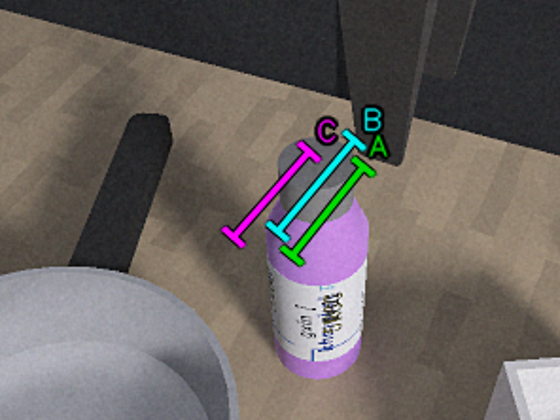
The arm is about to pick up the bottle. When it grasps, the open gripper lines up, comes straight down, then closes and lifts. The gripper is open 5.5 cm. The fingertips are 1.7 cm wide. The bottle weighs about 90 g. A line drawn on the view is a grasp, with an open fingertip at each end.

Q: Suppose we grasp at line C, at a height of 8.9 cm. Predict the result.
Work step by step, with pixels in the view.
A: Open fingertips: (233, 237) and (309, 151)
Way in: clear.
The fingers overlap it by 2.4 cm from their tips.
They meet a corner or a slope.
That's too steep for friction to hold.
Answer: It slips out as the fingers close.
